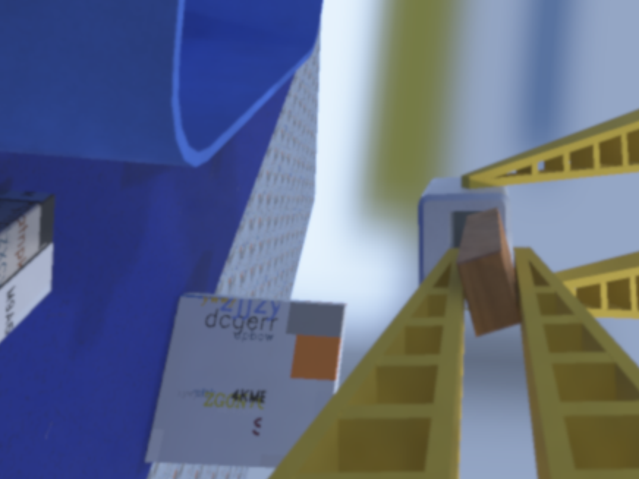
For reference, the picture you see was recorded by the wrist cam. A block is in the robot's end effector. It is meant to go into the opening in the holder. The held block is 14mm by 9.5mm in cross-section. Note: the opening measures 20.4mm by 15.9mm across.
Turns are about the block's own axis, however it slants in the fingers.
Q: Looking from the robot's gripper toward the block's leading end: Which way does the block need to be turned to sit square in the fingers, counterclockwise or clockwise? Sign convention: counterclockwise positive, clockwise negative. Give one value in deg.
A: -15
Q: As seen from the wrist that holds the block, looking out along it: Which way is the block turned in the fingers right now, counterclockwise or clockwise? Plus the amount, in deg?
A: counterclockwise, 15 degrees
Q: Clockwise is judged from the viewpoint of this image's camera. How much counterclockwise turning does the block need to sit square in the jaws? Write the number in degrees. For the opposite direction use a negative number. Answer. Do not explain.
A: -15
